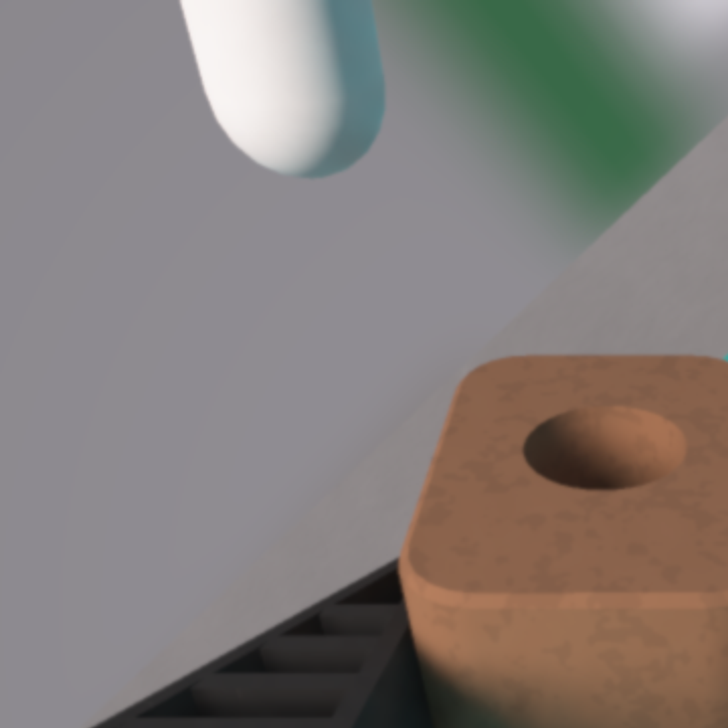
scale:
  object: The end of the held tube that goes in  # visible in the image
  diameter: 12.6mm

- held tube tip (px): (316, 173)
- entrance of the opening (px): (605, 445)
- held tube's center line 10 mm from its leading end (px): (283, 23)
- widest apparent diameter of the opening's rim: 164 px
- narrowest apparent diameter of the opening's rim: 84 px
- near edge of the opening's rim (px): (618, 489)
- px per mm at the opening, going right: 10.3
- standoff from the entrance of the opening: 25.4 mm
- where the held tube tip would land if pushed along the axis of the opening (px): (377, 458)

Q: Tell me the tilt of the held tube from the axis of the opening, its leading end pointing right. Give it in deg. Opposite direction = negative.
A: 0
